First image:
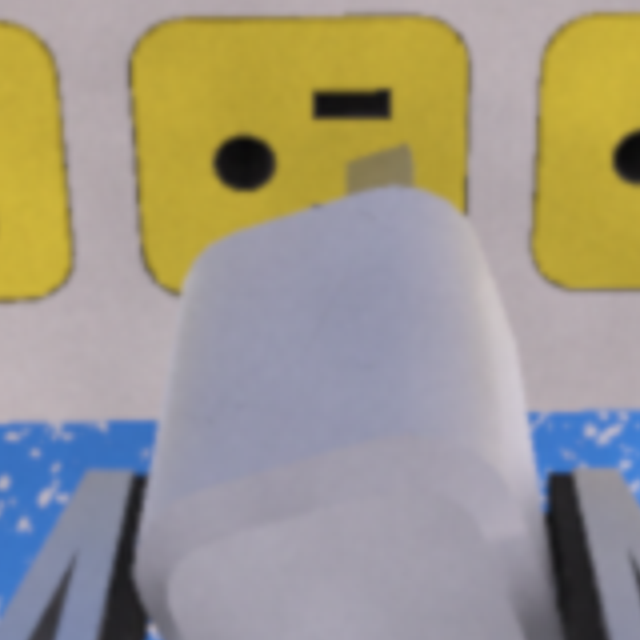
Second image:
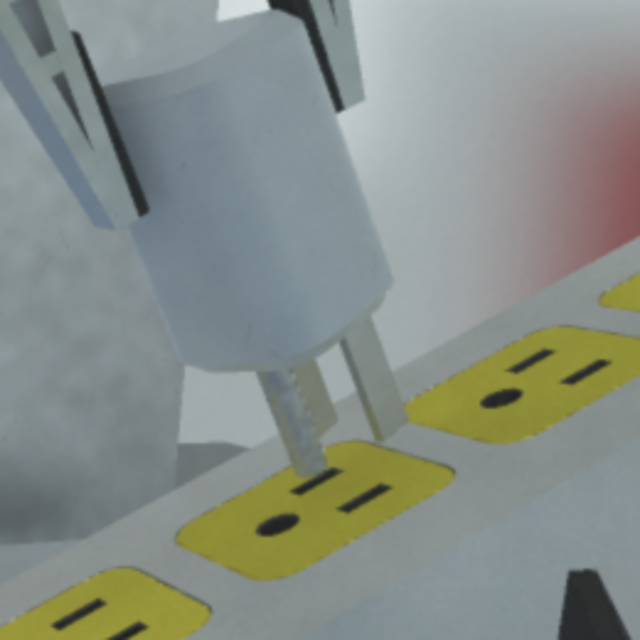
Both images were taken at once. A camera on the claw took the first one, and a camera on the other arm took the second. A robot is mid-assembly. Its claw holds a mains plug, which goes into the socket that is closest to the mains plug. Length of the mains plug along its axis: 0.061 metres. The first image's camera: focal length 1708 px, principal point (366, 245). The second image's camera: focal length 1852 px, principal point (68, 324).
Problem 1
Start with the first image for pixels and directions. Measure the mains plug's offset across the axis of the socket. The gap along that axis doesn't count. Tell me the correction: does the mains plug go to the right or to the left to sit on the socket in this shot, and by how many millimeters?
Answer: To the left, 4.7 millimeters
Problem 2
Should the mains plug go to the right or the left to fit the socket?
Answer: It should go to the left.
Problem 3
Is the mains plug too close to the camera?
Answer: No.
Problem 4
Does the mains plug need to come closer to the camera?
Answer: Yes.
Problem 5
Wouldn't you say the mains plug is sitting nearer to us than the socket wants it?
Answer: No
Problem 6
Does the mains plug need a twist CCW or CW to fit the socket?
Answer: It needs a 19° twist CW.
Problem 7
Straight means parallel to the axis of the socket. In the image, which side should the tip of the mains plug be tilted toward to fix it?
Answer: Left
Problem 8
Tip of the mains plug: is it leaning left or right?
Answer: Right.
